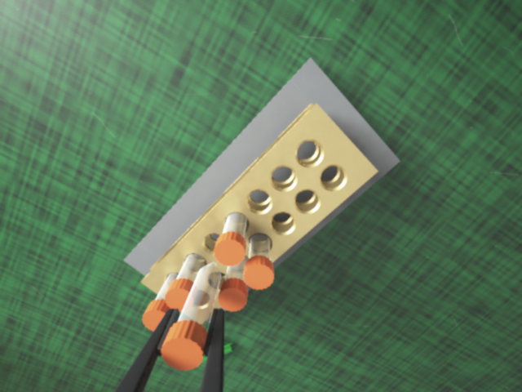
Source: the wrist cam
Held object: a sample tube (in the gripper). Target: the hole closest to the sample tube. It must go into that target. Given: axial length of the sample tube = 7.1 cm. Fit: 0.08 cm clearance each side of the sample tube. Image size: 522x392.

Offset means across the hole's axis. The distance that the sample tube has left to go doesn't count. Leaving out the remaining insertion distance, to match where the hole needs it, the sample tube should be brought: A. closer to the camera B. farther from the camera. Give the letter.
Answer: A
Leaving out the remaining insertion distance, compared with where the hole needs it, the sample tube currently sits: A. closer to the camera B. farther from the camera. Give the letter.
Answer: B
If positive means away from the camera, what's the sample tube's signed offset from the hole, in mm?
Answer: +3.8 mm
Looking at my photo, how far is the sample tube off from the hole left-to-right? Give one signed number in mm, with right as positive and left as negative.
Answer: +3.8 mm
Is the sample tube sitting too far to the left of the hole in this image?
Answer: No
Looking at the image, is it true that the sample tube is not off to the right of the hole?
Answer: No
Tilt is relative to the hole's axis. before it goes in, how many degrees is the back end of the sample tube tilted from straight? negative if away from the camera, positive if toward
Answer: +2°
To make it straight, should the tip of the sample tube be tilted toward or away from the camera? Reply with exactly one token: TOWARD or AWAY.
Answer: TOWARD
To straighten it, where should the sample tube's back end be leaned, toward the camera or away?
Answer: It should be leaned away from the camera.
